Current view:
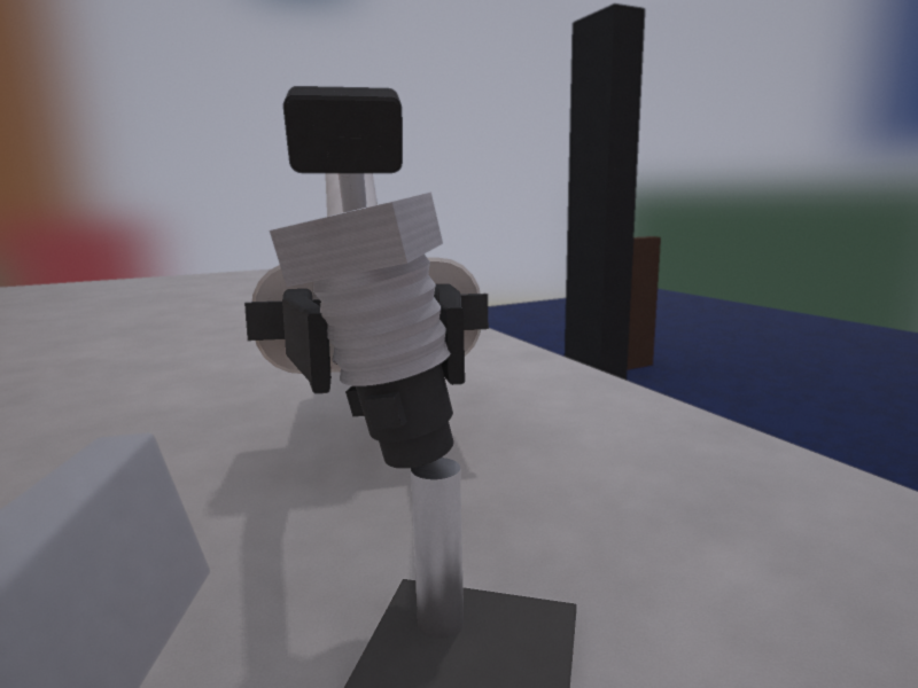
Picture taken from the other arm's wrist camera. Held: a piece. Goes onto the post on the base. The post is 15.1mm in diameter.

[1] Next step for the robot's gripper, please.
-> Tilt the piece's top 12 deg right, pivoting on its leading end. Move the piece 4.8 mm right and 3.5 mm toward the camera. Then slide it straight on.
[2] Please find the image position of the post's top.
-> (435, 468)
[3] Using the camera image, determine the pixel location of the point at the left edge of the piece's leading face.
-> (384, 459)
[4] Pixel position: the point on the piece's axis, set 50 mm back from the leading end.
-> (377, 294)
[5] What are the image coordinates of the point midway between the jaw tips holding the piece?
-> (388, 350)
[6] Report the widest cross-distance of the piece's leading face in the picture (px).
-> 72 px
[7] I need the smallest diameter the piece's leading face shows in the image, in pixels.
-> 30 px
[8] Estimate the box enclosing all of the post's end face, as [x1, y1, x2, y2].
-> [410, 457, 460, 479]
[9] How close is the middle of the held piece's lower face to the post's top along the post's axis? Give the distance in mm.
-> 4.3 mm
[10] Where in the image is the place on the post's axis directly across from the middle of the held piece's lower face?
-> (435, 454)
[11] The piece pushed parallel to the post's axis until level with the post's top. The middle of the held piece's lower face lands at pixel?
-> (419, 463)
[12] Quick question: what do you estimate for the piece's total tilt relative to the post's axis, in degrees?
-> 12 deg
